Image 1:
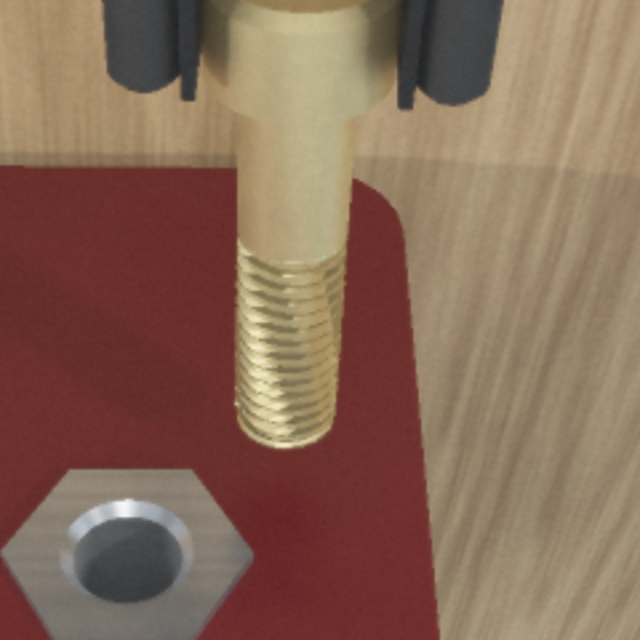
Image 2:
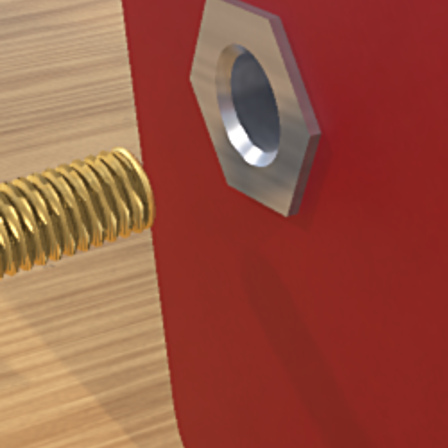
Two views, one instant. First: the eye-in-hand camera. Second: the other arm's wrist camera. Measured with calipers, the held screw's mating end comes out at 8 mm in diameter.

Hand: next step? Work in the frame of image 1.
Tilt the held screw's back end 3.5° towards the camera, pivoting on its tip. Shift the held screw 12.6 mm left and 9.5 mm towards the camera. Then slide it straight in.
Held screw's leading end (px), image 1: (285, 416)
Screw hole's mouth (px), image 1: (126, 551)
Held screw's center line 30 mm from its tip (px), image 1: (298, 66)
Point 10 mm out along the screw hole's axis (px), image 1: (119, 466)
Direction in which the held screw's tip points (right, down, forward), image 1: [-0.01, 0.60, 0.80]
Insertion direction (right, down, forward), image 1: [-0.01, 0.55, 0.84]
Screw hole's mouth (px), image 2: (247, 105)
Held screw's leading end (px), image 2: (135, 187)
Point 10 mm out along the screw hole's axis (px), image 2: (135, 132)
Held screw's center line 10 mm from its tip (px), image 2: (26, 223)
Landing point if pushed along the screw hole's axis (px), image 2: (187, 173)
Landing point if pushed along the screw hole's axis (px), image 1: (282, 459)
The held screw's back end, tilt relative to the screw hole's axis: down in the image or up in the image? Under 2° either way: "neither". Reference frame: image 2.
Down
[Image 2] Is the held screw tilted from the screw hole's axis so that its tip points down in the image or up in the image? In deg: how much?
Up, 3.3°
